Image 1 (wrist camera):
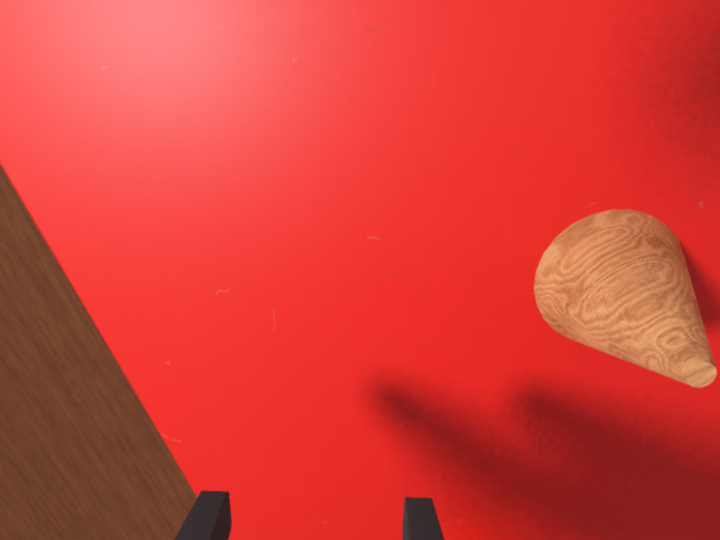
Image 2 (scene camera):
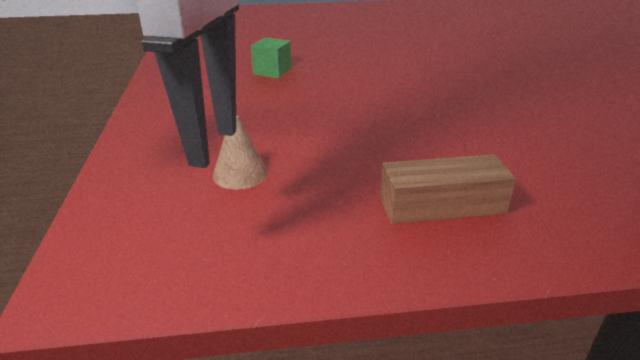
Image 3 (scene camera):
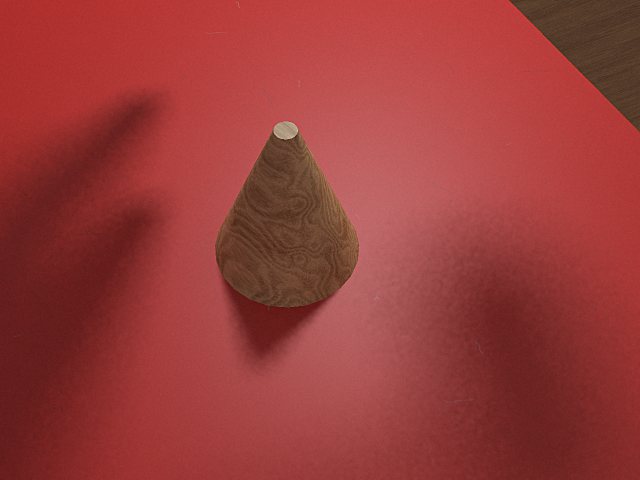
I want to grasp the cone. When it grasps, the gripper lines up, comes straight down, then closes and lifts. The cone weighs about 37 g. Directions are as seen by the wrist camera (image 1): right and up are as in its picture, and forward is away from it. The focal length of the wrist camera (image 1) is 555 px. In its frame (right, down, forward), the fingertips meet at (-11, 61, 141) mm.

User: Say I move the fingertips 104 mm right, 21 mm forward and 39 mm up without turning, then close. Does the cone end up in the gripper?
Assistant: Yes.
